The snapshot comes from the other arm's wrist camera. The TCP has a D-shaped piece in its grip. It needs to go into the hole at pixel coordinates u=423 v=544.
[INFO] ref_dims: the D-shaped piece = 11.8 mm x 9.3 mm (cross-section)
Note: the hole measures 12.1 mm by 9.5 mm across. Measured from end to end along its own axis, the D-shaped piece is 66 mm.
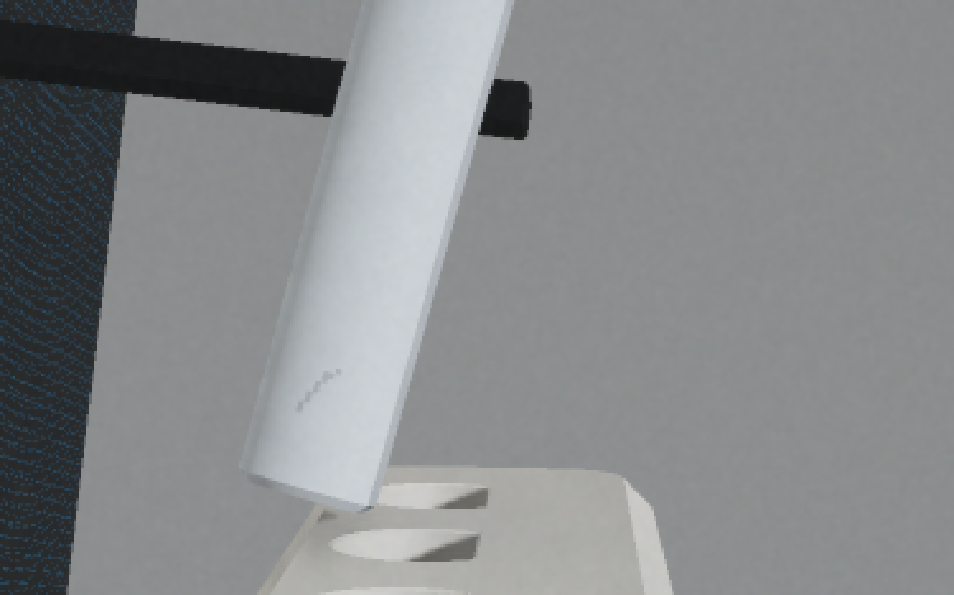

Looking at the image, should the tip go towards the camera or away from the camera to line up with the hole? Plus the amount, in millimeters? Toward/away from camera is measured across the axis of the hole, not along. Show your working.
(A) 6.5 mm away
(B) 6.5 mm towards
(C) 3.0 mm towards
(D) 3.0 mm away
Tip at (321, 501), hole at (423, 544)
Gap along the axis ≈ 2.4 mm
Pushed straight in, it lands at (321, 536)
Its miss has a component of 7.8 px away from the camera
Scale that way ≈ 2.64 px/mm
Offset = 7.8 / 2.64 = 3.0 mm
=> C
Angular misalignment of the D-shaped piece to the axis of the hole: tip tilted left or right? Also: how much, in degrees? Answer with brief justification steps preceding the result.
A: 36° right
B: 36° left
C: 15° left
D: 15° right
Tip at (321, 501)
30 mm back along its center line: (441, 58)
If it were straight, that would be at (319, 33)
The difference has a component of 122.0 px right
At about 15.47 px/mm, that's 122.0 / 15.47 = 7.9 mm
Its rear end leans asin(7.9 / 30) = 15° that way, so its tip points left
=> C
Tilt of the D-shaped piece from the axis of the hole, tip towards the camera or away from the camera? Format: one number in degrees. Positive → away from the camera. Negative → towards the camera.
-8
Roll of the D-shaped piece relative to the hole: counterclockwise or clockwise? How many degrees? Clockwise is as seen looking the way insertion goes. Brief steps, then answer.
Across its tip, its midline runs from (264, 485) to (378, 517)
Matched to the hole, that would run from (264, 485) to (378, 517)
So it's rolled about 0°
=> 0°
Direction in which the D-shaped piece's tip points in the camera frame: [-0.27, 0.96, 0.12]
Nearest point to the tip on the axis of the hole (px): (423, 509)
